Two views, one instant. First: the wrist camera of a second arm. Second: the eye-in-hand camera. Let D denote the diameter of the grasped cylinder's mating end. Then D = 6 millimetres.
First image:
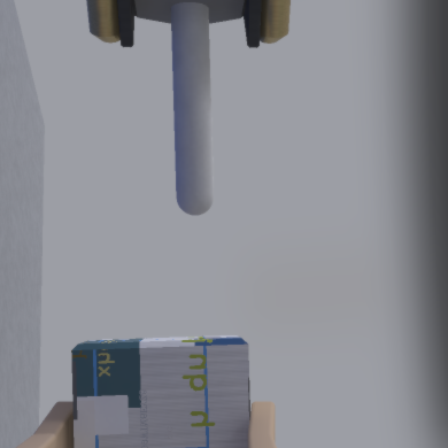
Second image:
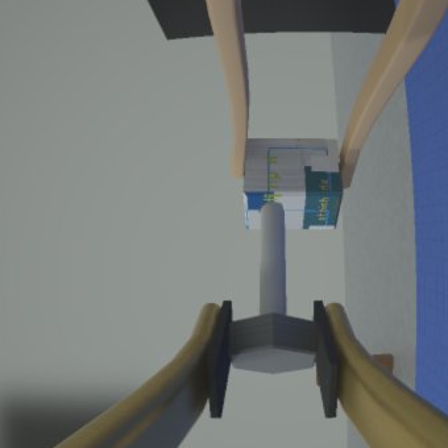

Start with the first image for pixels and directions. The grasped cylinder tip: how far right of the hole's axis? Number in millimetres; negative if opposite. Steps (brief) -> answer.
Tip at [195, 215], hole at [197, 338]
Gap along the axis ≈ 20.8 mm
Pushed straight in, it lands at [199, 345]
Its miss has a component of 1.4 px right
Scale that way ≈ 5.66 px/mm
Offset = 1.4 / 5.66 = 0.2 mm
=> 0.2
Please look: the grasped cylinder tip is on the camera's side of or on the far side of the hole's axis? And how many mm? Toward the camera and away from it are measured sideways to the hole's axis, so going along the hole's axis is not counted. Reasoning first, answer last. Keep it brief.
The first image: tip at [195, 215], hole at [197, 338]
The second image: tip at [272, 204], hole at [272, 209]
Let g be the gap along the axis, d the offset away from the first image's camera, and s the offset to the right in the first image
s ≈ 0.3 mm
In the first image it looks 19.7 mm out along the axis: 1.0 g + 0.03 d = 19.7
In the second image it looks -1.5 mm out along the axis: 0.82 g + 0.58 d - 0.01 s = -1.5
Solving: g = 20.7 mm, d = -31.8 mm
=> 31.8 mm to the camera's side
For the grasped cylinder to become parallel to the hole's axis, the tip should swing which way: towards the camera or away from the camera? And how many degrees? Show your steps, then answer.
Tip at [195, 215]
30 mm back along its center line: [190, 28]
If it were straight, that would be at [190, 28]
The difference has a component of 0.0 px towards the camera
At about 1.89 px/mm, that's 0.0 / 1.89 = 0.0 mm
Its tail end leans asin(0.0 / 30) = 0° that way
=> 0°
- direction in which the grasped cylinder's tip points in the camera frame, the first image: [0.03, 1.00, -0.01]
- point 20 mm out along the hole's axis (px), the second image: [272, 262]
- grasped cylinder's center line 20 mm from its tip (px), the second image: [272, 274]
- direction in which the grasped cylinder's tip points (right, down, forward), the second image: [-0.01, -0.89, 0.45]
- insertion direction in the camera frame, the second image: [-0.01, -0.89, 0.45]
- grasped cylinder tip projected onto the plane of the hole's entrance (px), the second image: [272, 144]
